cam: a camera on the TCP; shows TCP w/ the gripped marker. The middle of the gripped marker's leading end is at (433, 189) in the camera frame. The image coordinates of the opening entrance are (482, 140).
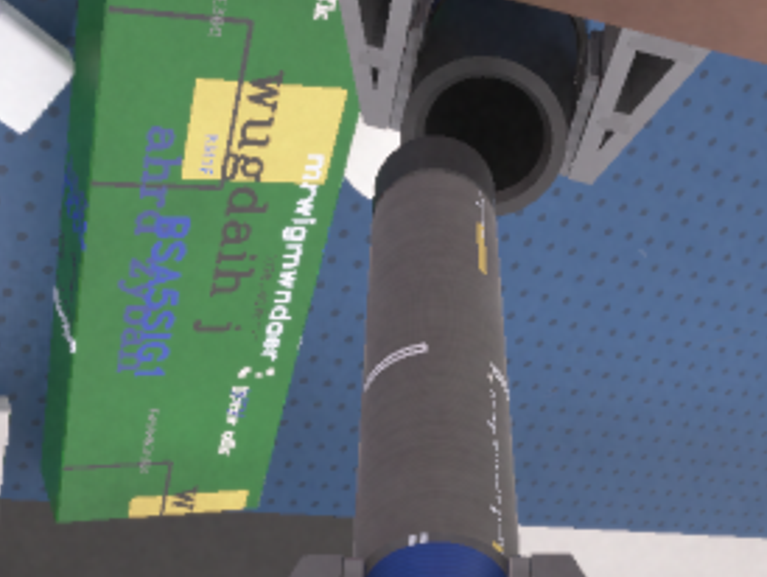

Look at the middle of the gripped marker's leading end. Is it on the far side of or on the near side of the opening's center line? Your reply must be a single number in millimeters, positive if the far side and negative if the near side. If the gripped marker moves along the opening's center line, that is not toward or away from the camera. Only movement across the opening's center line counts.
2.2
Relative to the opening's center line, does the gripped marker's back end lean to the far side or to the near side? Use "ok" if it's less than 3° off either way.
ok
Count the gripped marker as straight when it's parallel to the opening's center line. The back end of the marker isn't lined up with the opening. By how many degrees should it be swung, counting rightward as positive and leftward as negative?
-7°
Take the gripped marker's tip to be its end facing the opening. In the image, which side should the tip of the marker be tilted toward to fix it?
Right
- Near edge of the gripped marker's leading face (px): (444, 140)
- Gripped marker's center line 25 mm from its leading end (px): (434, 294)
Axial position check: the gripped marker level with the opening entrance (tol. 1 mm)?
No
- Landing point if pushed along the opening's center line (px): (444, 146)
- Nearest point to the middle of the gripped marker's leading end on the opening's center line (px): (473, 183)
